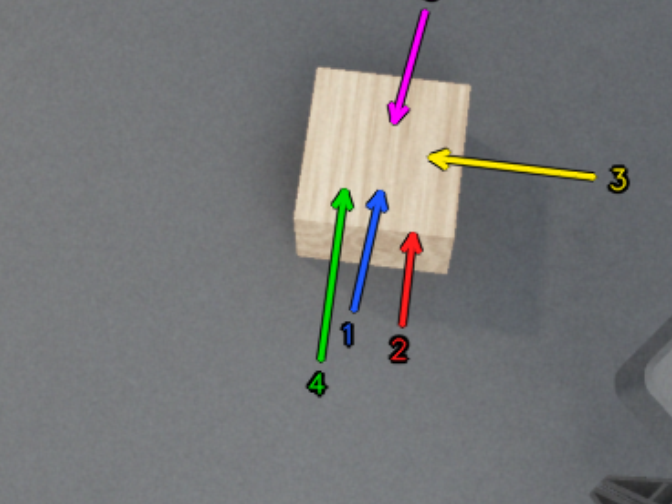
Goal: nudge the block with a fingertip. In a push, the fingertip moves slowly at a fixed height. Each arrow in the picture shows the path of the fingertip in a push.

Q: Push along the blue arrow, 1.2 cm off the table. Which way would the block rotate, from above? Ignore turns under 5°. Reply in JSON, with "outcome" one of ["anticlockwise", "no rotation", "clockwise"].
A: {"outcome": "no rotation"}
